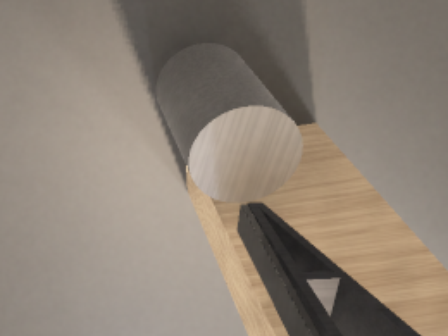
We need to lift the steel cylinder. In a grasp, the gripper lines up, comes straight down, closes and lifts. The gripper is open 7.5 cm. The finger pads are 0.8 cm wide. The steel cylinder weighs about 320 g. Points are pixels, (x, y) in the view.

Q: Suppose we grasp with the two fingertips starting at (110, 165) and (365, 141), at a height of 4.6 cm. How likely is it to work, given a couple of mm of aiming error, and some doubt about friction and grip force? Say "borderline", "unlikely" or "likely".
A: borderline
